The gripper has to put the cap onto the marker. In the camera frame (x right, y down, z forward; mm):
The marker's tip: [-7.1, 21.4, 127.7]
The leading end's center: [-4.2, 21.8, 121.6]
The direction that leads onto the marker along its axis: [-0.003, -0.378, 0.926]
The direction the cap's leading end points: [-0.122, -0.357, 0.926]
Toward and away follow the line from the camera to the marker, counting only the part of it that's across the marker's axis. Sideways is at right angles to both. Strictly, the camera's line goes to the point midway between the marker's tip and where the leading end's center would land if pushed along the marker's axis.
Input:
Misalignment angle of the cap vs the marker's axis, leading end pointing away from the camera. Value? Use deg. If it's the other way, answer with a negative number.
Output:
2
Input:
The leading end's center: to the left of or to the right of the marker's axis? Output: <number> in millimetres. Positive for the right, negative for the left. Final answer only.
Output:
3
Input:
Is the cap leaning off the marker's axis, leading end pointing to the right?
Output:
no
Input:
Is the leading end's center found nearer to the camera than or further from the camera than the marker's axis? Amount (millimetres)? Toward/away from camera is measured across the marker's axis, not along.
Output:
nearer, 2 mm
